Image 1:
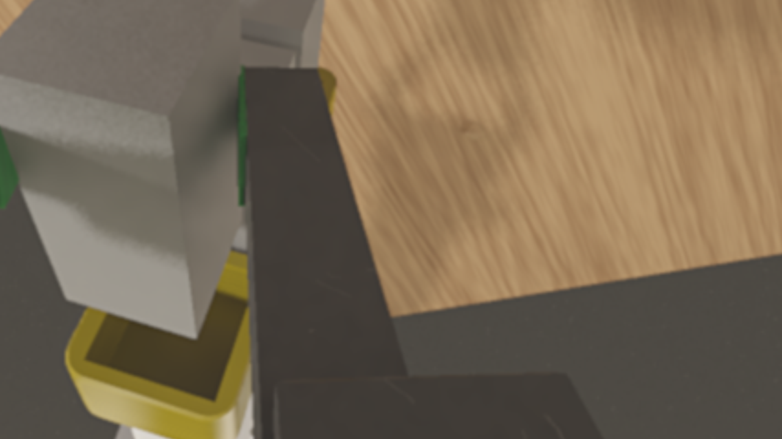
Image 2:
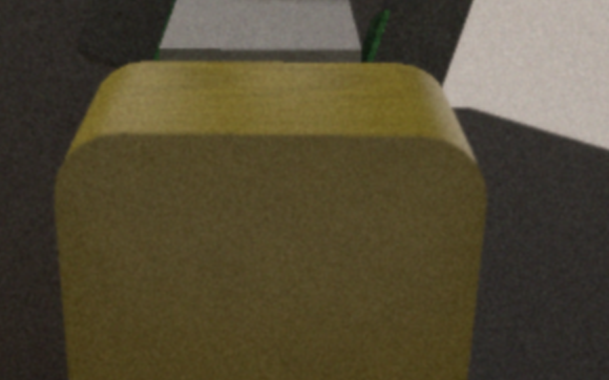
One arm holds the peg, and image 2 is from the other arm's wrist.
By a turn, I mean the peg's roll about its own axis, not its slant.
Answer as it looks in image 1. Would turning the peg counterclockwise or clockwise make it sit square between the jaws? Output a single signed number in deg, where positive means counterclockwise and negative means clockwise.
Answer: +19
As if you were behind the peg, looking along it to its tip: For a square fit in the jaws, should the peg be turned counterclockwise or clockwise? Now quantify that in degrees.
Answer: Counterclockwise, 19 deg
